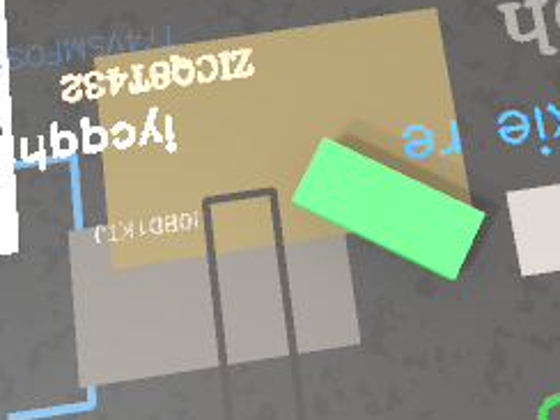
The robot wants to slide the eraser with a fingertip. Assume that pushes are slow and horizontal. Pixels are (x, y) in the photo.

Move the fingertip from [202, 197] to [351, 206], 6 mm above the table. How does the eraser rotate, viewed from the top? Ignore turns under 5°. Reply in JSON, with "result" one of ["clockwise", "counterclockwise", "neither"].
{"result": "neither"}

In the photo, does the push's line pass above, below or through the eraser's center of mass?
Through it

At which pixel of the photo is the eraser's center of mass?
[388, 209]
